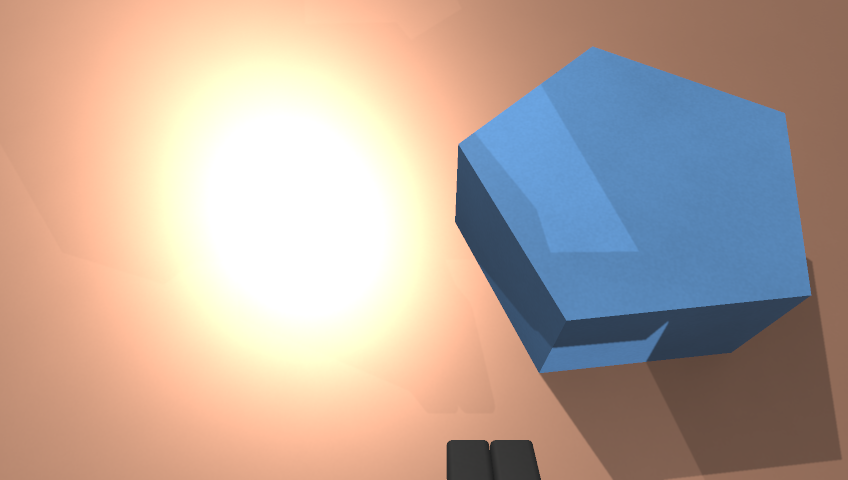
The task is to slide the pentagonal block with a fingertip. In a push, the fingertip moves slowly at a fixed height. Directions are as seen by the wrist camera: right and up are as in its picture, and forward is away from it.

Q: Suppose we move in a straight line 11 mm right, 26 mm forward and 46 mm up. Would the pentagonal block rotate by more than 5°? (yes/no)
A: yes
